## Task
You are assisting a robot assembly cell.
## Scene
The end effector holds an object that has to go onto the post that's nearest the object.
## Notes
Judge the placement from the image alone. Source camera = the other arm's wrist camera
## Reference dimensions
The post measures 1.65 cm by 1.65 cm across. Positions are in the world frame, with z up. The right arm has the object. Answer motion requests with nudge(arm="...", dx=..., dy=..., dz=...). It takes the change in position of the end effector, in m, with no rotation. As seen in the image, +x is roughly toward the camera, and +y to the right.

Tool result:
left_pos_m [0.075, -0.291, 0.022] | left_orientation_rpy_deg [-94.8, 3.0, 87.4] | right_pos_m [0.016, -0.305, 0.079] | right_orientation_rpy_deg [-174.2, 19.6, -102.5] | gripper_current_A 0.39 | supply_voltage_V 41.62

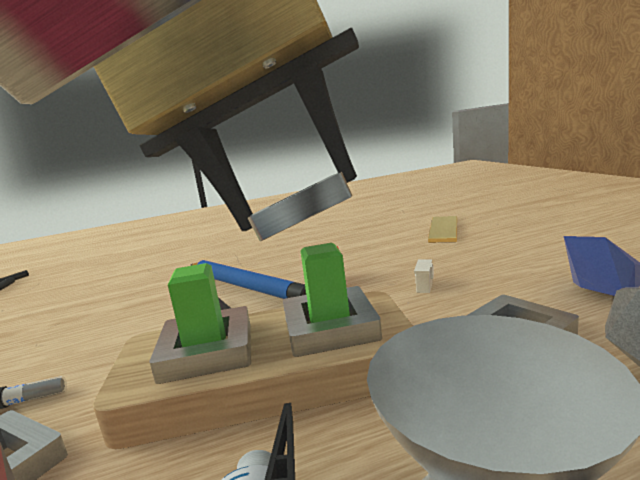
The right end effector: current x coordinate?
0.016 m

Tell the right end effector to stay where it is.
nudge(arm="right", dx=0.000, dy=0.000, dz=0.000)
